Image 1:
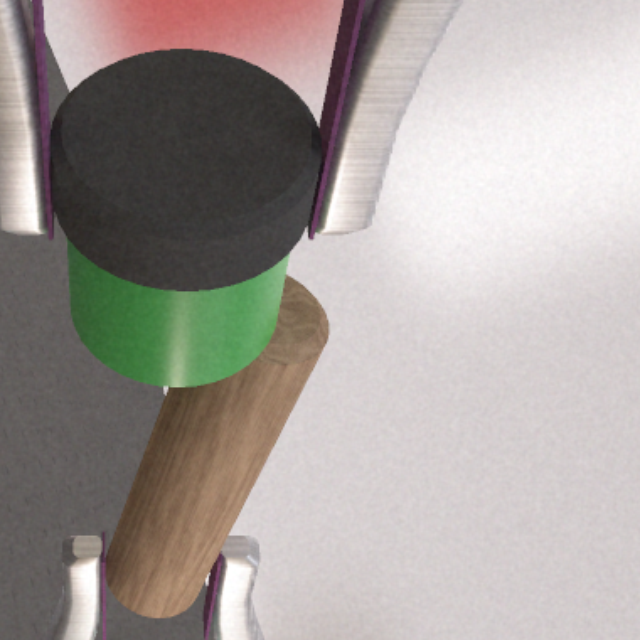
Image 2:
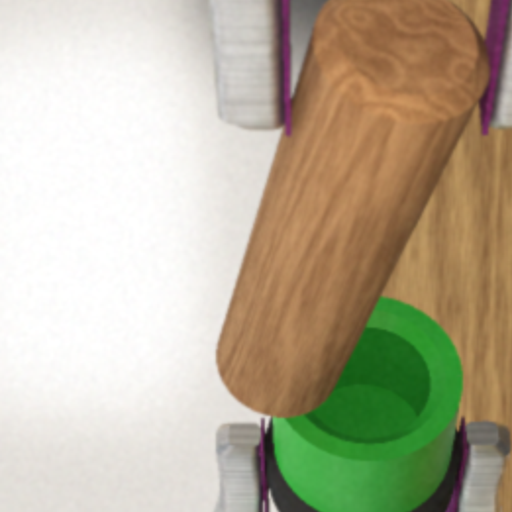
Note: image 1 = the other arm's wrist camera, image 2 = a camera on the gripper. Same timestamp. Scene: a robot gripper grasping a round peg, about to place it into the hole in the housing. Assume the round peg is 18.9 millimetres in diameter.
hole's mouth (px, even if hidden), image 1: (173, 301)
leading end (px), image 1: (270, 305)
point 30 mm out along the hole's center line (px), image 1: (165, 416)
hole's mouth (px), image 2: (366, 374)
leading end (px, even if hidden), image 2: (275, 364)
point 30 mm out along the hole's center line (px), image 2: (374, 257)
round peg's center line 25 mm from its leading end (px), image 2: (307, 284)
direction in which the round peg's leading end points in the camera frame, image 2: [-0.19, 0.53, 0.83]
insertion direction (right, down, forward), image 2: [0.00, 0.62, 0.78]
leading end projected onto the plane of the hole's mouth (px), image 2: (276, 370)
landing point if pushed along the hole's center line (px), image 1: (271, 297)
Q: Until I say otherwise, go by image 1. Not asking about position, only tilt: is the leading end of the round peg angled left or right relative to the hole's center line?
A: right
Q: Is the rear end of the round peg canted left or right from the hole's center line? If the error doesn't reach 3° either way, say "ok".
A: left
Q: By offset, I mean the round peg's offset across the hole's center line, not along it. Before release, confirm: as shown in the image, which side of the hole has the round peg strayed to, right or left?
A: Right
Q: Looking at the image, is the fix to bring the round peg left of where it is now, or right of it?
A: The fix is to bring it left.
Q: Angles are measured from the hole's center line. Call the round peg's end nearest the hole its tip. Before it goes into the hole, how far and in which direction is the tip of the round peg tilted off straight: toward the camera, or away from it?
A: 7.3° away from the camera
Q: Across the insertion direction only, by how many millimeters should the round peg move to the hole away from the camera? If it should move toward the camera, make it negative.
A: -2.8 mm
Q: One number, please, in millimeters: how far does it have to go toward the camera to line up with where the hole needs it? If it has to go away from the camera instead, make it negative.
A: +2.8 mm
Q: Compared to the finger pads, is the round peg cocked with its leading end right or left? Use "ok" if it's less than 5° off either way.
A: right
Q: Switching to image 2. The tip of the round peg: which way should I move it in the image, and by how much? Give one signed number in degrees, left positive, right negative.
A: -11.4°
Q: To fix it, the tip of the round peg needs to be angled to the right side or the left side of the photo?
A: It needs to be angled to the right side.
